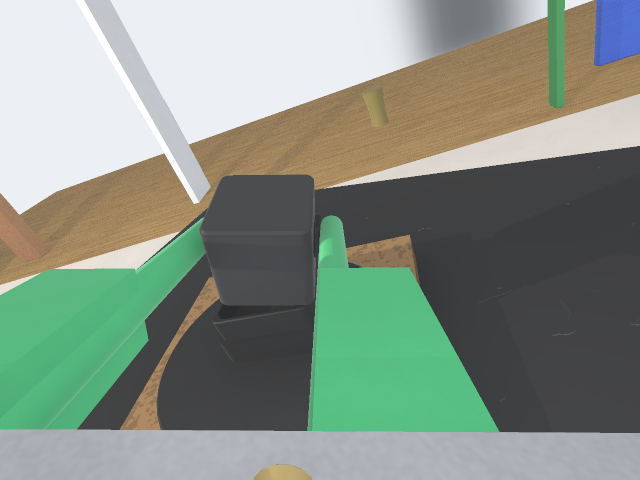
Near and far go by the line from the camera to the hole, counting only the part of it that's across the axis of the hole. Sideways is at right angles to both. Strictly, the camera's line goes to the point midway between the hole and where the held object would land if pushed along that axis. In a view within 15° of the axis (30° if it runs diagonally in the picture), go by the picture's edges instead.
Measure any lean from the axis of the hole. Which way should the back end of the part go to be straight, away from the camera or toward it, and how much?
Away from the camera, 16 degrees.

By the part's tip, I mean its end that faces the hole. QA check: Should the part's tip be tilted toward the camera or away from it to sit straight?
The tip should be tilted 16° toward the camera.

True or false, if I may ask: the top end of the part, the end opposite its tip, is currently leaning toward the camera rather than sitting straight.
True

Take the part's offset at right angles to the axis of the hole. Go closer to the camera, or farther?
Farther.

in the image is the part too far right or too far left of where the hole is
too far right

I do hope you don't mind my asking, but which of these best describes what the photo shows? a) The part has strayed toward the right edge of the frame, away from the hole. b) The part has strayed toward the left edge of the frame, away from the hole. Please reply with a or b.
a

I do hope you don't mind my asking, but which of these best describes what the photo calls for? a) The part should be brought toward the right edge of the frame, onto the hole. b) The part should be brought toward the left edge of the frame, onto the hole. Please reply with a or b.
b

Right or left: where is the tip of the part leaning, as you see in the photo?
left

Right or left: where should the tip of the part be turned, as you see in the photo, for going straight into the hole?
right

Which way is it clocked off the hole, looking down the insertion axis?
Counterclockwise

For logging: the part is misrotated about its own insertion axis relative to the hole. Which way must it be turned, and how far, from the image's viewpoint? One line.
clockwise 5 degrees

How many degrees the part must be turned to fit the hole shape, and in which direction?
5° clockwise
